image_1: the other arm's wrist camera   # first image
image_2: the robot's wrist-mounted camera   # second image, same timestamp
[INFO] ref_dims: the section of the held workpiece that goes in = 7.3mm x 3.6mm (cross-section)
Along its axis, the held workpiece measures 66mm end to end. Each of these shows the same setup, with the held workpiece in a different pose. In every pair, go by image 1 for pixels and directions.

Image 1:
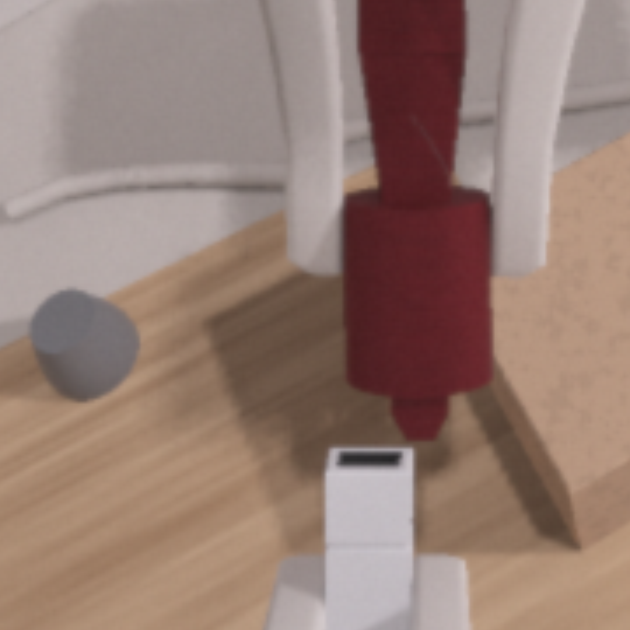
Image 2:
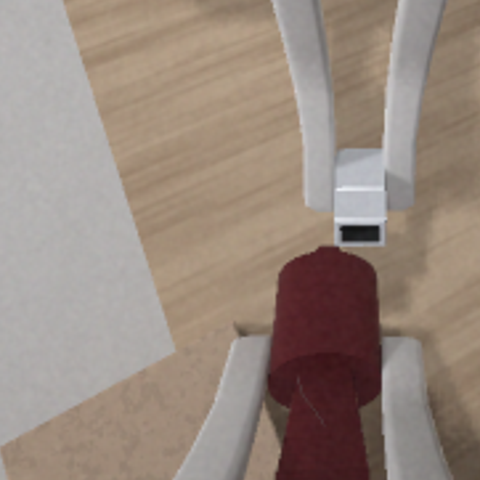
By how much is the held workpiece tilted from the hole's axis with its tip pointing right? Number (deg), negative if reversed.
1.1

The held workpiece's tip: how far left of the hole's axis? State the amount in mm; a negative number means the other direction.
-6
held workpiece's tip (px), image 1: (420, 437)
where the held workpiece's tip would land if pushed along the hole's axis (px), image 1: (420, 449)

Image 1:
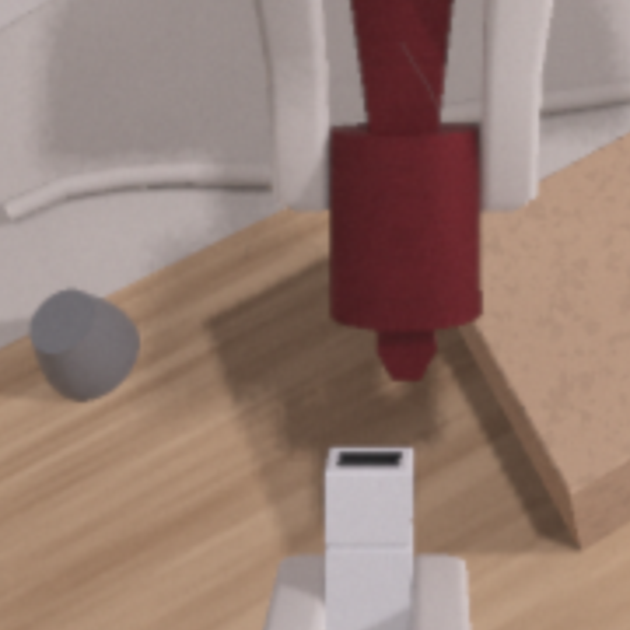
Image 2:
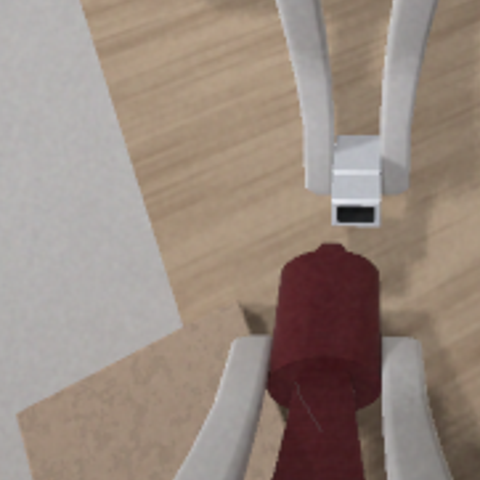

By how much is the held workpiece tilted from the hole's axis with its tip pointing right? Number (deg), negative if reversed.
0.5

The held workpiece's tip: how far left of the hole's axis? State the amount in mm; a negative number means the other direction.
-5
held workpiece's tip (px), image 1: (406, 378)
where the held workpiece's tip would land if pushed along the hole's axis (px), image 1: (406, 463)
